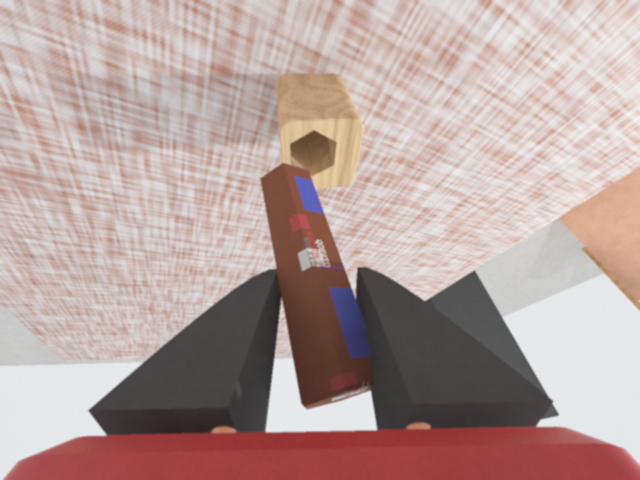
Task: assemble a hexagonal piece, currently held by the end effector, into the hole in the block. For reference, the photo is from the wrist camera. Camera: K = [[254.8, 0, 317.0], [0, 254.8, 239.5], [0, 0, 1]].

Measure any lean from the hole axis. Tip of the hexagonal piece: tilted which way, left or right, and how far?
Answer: 7.0° to the left

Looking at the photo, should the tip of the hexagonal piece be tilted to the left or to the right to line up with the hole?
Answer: To the right.

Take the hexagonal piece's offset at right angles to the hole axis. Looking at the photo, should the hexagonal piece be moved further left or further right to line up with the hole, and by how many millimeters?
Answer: Further right, 21 mm

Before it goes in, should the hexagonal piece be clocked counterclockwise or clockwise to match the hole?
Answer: clockwise

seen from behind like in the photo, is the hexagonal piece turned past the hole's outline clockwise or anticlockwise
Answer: anticlockwise

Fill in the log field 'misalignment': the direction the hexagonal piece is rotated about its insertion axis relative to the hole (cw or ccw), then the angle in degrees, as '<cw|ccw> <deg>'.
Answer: ccw 3.0
